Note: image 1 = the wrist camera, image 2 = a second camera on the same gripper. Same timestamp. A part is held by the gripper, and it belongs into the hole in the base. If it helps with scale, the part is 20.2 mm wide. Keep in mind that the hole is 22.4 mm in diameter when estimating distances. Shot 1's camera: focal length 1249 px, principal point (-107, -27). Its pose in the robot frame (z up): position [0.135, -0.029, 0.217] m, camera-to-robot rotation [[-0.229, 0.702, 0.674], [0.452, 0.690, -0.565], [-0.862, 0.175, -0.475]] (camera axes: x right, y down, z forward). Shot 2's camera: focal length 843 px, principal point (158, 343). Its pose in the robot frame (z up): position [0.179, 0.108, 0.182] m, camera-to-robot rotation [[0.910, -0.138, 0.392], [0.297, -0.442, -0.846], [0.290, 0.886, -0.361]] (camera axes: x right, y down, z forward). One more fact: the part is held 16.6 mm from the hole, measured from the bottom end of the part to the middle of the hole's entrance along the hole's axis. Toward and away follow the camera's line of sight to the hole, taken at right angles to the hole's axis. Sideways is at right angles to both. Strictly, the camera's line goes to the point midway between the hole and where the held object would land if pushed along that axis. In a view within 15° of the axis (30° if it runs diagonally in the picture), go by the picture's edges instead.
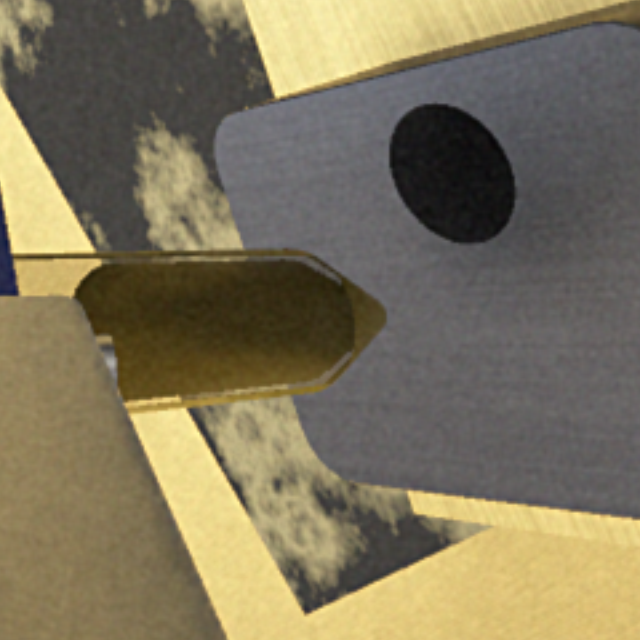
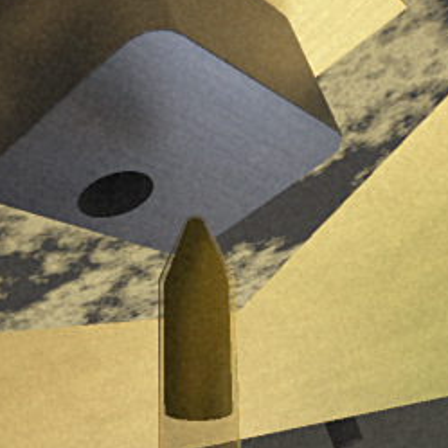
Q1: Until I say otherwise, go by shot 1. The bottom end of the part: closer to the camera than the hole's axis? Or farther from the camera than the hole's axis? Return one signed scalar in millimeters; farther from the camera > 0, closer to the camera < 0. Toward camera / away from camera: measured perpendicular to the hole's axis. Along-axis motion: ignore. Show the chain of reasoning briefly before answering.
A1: Shot 1: leading end at (372, 314), hole at (449, 173)
Shot 2: leading end at (195, 219), hole at (115, 195)
Let g be the gap along the axis, d the offset away from shot 1's camera, and s the offset downward in shot 1
s ≈ 14.6 mm
In shot 1 it looks 19.2 mm out along the axis: 0.66 g + 0.75 d - 0.04 s = 19.2
In shot 2 it looks 18.4 mm across the axis (right is positive): 0.74 d + 0.68 s = 18.4
Solving: g = 17.0 mm, d = 11.4 mm
Answer: 11.4

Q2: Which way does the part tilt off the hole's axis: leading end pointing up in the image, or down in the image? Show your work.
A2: Leading end at (372, 314)
50 mm back along its center line: (136, 330)
If it were straight, that would be at (117, 429)
The difference has a component of 84.6 px up in the image
At about 8.09 px/mm, that's 84.6 / 8.09 = 10.5 mm
Its back end leans asin(10.5 / 50) = 12° that way, so its leading end points down in the image
Answer: Down

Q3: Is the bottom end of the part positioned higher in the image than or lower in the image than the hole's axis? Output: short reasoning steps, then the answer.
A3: Leading end at (372, 314), hole at (449, 173)
Gap along the axis ≈ 16.6 mm
Pushed straight in, it lands at (443, 282)
Its miss has a component of 99.2 px down in the image
Scale that way ≈ 6.81 px/mm
Offset = 99.2 / 6.81 = 14.6 mm
Answer: Lower

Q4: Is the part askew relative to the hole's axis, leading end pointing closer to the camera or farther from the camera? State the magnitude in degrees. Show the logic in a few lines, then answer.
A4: If it were straight, the part would be seen about 47° from end-on
It's seen about 36° from end-on
Its back end leans 47 - 36 = 11° closer to the camera, so its leading end points farther from the camera
Answer: 11° farther
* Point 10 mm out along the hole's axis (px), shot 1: (406, 190)
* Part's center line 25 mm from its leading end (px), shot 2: (196, 304)
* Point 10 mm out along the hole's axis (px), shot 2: (125, 225)
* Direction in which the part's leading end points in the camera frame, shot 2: [0.00, -0.94, 0.33]
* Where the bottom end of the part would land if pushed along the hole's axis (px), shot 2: (176, 169)

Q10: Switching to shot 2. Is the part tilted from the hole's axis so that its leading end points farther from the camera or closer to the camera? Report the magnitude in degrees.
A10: 0°

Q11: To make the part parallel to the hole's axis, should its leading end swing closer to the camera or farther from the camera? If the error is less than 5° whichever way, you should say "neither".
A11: neither

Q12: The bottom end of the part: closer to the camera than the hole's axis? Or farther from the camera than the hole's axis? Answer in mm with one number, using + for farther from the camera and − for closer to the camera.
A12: -2.0
